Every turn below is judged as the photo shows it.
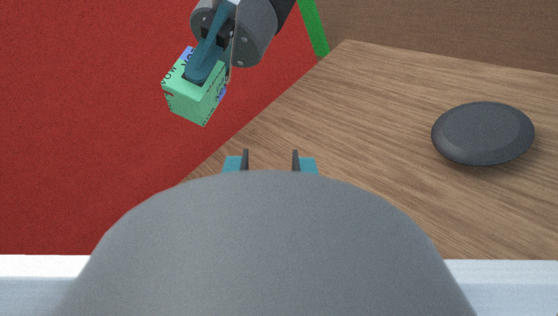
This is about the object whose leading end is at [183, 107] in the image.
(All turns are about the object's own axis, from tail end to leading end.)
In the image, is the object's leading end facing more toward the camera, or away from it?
Toward
